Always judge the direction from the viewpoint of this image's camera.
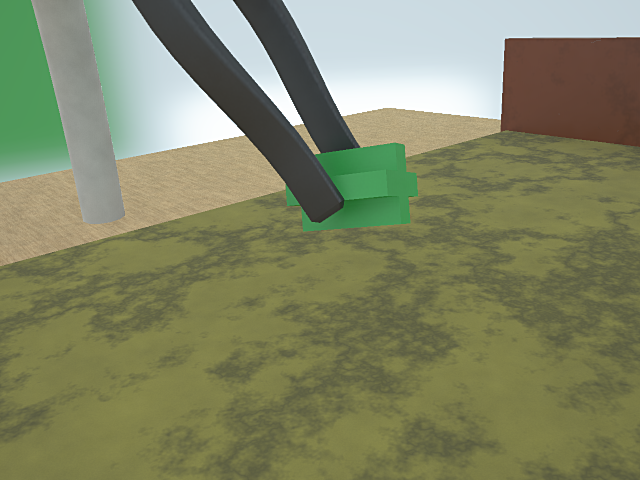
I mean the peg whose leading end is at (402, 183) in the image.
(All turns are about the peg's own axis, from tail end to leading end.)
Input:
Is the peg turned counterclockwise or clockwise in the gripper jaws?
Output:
Clockwise
